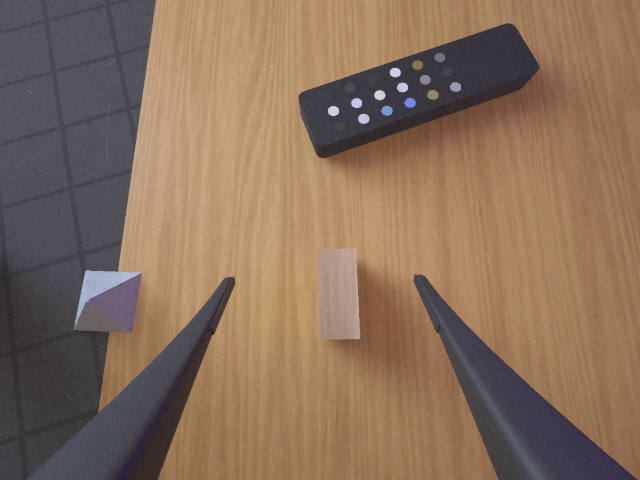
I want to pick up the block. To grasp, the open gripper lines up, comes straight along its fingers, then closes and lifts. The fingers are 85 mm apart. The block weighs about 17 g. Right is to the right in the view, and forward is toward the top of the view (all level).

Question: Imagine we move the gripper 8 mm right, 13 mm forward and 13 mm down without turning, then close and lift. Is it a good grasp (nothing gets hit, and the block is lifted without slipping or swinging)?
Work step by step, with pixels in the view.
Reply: Open fingertips: (259, 256) and (421, 254)
Their height above the table: 32 mm
Way in: clear.
Between the pads: nothing. They close 2 mm short of it.
Answer: No.

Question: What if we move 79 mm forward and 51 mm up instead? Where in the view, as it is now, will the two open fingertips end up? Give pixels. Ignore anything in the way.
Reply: (207, 52) and (440, 47)

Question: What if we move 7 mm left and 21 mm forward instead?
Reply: (224, 236) and (397, 233)

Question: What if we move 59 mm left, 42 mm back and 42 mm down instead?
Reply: (151, 358) and (295, 357)
